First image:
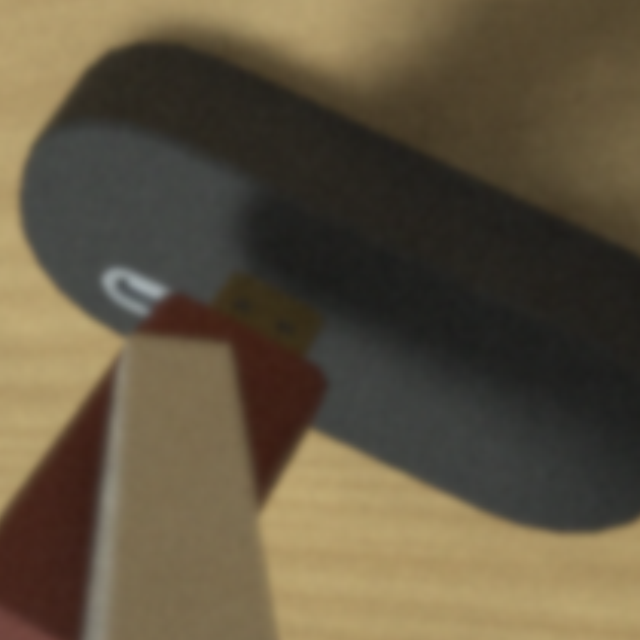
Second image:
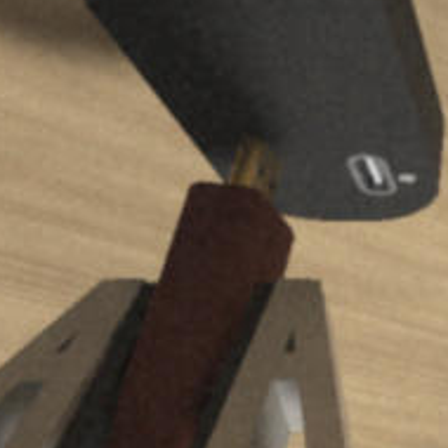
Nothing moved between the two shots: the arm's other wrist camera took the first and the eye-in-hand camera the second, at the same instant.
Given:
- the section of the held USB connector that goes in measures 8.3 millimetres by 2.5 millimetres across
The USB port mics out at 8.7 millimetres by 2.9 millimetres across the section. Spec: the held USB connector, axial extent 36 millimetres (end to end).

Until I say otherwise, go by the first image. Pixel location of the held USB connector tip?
(277, 299)

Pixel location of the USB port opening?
(161, 304)

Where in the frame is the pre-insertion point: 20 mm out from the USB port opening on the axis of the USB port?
(48, 493)

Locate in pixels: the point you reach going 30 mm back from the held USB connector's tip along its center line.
(88, 587)

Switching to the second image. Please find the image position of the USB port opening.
(372, 175)

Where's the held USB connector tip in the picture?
(263, 151)

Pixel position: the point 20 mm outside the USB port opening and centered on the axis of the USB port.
(352, 332)

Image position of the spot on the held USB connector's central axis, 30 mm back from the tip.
(182, 420)

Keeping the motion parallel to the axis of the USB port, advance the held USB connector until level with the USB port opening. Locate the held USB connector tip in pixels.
(266, 137)

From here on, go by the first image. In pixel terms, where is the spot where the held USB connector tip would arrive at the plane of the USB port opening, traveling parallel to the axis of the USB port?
(286, 283)

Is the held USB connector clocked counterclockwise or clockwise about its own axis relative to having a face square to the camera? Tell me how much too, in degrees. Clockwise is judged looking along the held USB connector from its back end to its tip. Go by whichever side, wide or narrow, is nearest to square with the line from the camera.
counterclockwise, 7.9°

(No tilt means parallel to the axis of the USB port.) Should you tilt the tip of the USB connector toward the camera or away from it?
toward

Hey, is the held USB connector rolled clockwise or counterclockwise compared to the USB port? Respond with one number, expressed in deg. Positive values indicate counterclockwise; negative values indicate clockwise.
0.0

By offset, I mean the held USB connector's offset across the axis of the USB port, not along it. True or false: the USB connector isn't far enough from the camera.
True

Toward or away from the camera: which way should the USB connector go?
Away from the camera
